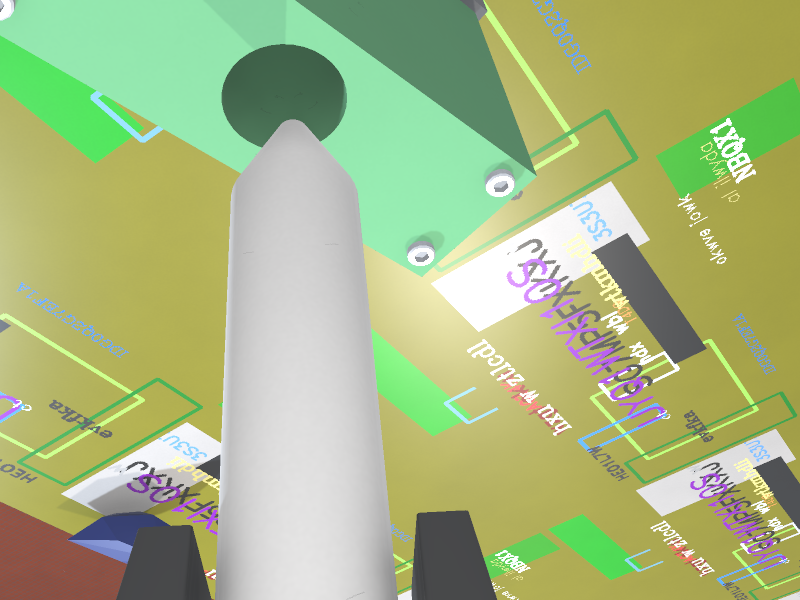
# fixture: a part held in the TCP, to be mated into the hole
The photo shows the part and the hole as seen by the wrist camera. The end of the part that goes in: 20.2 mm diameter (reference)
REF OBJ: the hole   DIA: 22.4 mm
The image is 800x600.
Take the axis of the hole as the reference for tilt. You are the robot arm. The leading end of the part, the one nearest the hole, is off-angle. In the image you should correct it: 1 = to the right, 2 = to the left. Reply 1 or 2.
2
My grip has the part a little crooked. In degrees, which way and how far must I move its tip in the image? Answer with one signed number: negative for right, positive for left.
2°
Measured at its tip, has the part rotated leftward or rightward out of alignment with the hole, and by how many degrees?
Rightward, 2°
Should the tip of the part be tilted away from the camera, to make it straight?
Yes
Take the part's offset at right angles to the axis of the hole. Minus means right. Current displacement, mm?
-1.0 mm
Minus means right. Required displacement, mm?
1.0 mm
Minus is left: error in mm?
1.0 mm
